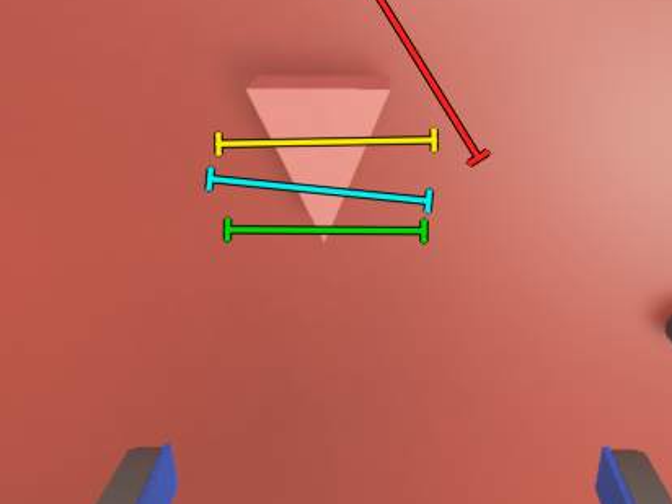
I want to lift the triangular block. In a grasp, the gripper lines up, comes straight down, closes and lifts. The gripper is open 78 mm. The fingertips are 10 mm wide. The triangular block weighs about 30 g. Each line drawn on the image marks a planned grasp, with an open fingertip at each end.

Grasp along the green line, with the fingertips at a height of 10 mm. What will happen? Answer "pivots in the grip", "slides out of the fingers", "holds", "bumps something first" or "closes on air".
holds
